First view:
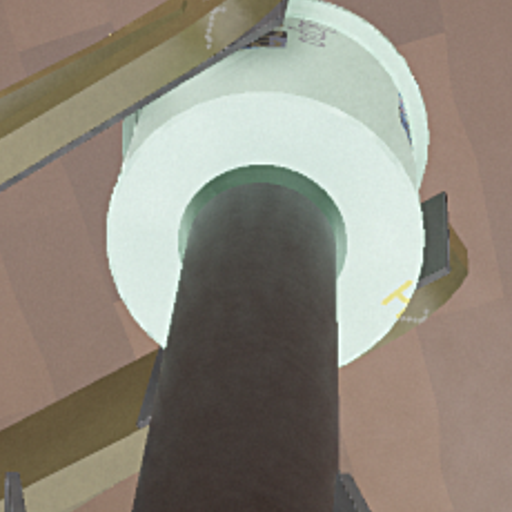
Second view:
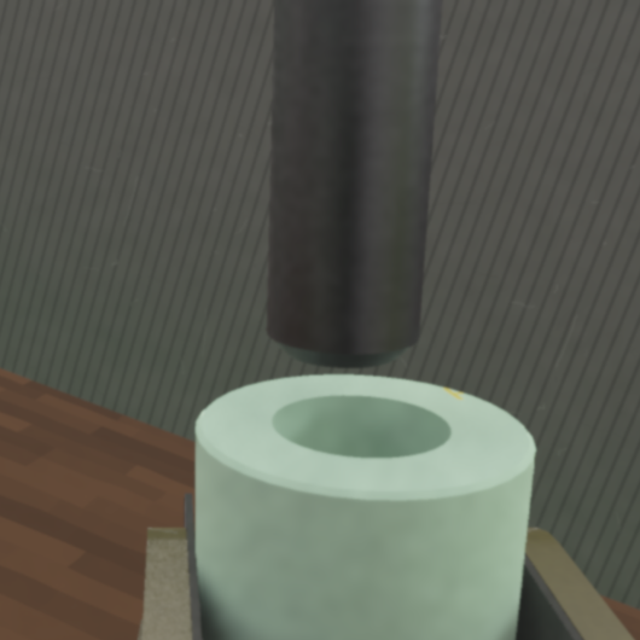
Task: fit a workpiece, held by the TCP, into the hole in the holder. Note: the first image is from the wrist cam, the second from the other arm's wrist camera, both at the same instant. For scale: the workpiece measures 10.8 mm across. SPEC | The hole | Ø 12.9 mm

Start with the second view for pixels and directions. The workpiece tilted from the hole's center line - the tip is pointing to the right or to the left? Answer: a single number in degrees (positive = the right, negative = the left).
0

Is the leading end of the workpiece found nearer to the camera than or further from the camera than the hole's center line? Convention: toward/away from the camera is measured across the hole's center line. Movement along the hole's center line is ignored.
Further

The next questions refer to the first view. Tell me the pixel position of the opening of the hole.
[261, 243]

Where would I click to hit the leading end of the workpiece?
[261, 245]

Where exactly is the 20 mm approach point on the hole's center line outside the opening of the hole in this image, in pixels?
[250, 348]

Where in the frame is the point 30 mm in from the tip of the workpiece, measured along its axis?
[244, 425]

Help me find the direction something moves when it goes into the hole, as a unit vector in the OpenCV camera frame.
[0.24, -0.34, 0.91]

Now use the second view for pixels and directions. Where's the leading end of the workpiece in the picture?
[341, 352]

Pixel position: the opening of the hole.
[360, 424]

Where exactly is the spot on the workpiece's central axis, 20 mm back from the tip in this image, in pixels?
[354, 65]

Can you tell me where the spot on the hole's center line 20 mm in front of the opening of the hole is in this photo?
[374, 145]

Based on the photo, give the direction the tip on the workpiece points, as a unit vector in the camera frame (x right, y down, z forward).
[0.01, 0.96, 0.28]

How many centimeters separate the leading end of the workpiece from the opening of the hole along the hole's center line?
0.52 cm

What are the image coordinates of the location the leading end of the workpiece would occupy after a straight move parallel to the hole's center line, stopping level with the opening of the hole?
[338, 419]

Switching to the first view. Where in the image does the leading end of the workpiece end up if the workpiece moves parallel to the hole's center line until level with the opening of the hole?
[263, 221]

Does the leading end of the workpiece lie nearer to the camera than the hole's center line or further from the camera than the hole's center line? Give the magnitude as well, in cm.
Nearer, 0.18 cm

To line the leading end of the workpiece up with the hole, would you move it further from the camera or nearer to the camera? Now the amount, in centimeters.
Further, 0.18 cm
